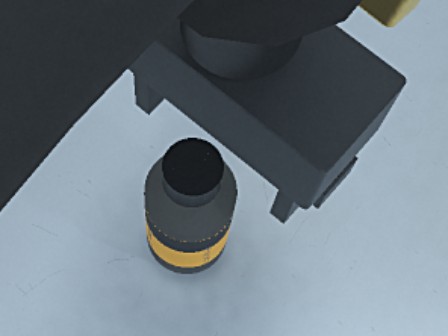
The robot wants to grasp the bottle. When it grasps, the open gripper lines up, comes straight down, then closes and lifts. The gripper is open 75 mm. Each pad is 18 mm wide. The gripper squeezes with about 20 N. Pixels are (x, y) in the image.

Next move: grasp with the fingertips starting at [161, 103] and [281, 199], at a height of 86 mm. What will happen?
It slips out as the fingers close.
